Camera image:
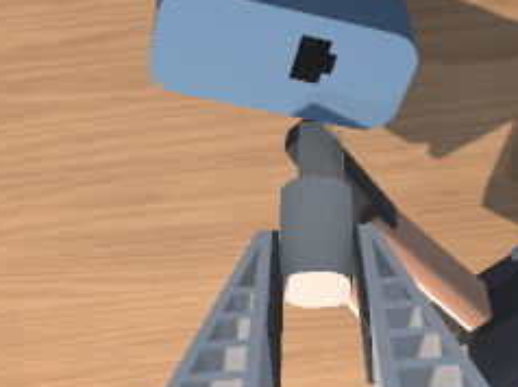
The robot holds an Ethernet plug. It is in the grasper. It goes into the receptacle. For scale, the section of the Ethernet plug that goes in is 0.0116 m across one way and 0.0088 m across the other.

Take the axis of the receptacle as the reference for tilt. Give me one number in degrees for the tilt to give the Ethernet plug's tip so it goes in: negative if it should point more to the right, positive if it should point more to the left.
+3°

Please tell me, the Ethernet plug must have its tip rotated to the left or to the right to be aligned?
To the left.

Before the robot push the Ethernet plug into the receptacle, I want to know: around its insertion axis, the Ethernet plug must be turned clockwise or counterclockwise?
Clockwise

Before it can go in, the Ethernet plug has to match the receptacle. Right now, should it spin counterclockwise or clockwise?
clockwise

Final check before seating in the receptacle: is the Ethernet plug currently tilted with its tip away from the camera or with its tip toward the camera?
It is tilted with its tip 13° toward the camera.

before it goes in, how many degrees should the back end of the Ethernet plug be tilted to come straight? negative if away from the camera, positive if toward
+13°
